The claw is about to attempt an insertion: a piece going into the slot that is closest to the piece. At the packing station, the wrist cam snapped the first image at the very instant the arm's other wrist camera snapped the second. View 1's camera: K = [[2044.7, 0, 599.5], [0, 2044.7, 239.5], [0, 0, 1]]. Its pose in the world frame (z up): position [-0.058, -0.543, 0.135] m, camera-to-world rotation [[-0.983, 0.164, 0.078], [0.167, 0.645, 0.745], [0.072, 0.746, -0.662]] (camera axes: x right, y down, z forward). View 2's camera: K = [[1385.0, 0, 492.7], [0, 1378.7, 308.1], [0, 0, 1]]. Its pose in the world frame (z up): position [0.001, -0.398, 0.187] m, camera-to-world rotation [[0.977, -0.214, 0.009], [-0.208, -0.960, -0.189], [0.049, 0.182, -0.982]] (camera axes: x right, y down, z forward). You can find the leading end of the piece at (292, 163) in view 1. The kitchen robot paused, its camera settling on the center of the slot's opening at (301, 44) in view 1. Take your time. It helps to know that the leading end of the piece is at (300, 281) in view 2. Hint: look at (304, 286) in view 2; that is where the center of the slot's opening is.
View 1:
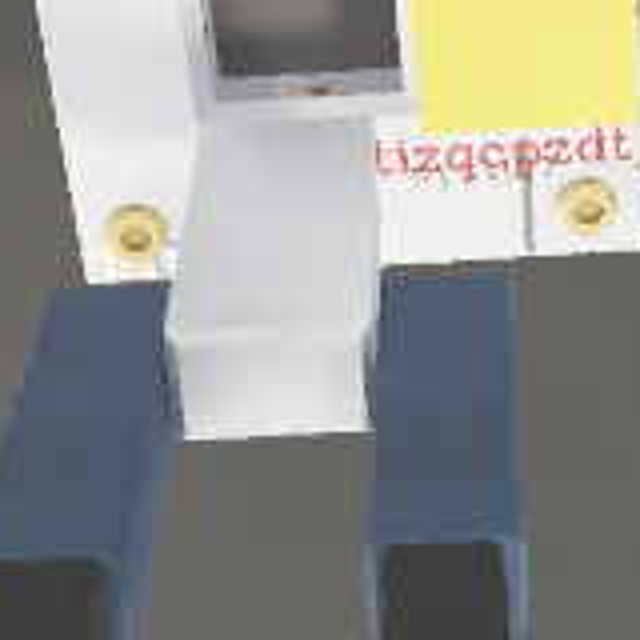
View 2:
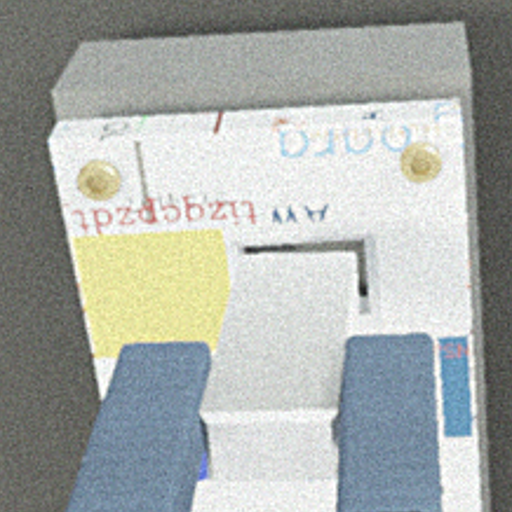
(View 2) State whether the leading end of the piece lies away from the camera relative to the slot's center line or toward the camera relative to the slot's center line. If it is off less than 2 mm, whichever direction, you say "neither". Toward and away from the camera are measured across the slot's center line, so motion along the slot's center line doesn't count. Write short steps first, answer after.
View 2: leading end at (300, 281), slot at (304, 286)
View 1: leading end at (292, 163), slot at (301, 44)
Let g be the gap along the axis, d the offset away from view 2's camera, and s the offset to the right in view 2
s ≈ -0.5 mm
In view 2 it looks -0.6 mm out along the axis: 0.48 g + 0.88 d = -0.6
In view 1 it looks 10.0 mm out along the axis: 0.41 g - 0.91 d + 0.04 s = 10.0
Solving: g = 10.4 mm, d = -6.3 mm
=> toward

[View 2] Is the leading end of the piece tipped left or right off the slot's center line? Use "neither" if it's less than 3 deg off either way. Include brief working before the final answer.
Leading end at (300, 281)
30 mm back along its center line: (277, 419)
If it were straight, that would be at (284, 413)
The difference has a component of 7.0 px left
At about 9.43 px/mm, that's 7.0 / 9.43 = 0.7 mm
Its back end leans asin(0.7 / 30) = 1° that way, so its leading end points right
=> neither
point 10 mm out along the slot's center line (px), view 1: (293, 94)
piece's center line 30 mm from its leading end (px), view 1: (276, 345)
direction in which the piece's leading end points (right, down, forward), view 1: [-0.09, -0.47, 0.88]
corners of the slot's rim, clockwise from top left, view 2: (236, 251), (363, 244), (370, 320), (246, 327)
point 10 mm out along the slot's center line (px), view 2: (300, 323)
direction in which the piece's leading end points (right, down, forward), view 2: [-0.03, -0.51, 0.86]
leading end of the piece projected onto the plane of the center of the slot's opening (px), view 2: (305, 244)
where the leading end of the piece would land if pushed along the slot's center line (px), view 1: (300, 109)
